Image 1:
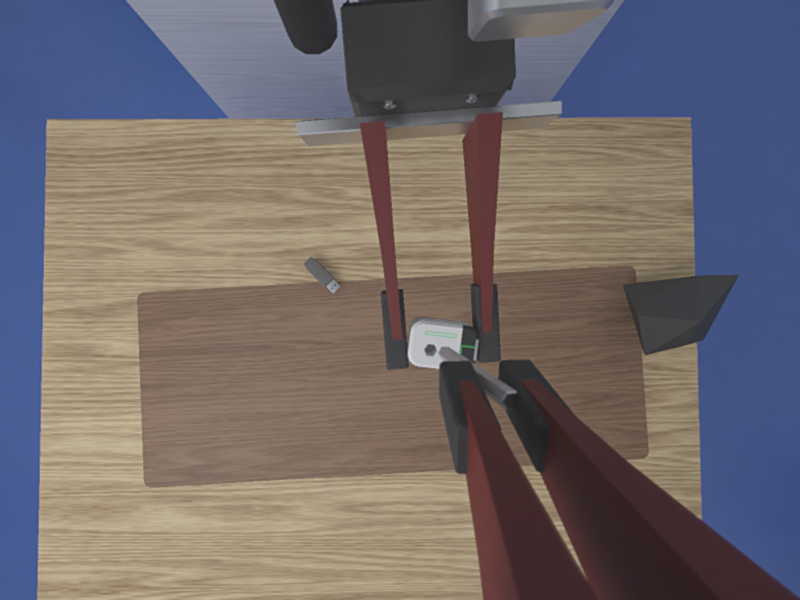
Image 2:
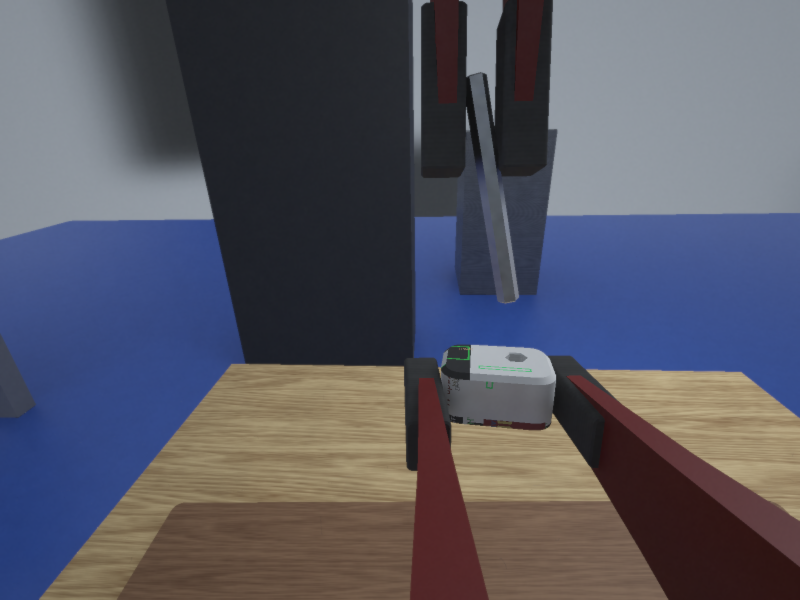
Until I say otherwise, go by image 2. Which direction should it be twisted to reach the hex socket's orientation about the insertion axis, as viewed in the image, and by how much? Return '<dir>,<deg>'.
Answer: clockwise,8

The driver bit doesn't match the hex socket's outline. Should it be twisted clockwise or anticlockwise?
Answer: clockwise

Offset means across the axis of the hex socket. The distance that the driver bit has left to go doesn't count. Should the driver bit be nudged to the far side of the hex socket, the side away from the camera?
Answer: Yes

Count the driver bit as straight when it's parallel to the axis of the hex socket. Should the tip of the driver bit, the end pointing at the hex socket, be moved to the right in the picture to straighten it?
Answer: No

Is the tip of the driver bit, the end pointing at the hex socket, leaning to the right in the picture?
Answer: Yes

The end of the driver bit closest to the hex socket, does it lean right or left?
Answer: It leans right.

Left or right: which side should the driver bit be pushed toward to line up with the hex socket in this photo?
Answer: right

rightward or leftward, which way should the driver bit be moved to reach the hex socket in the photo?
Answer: rightward

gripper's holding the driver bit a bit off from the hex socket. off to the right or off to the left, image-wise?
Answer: to the left
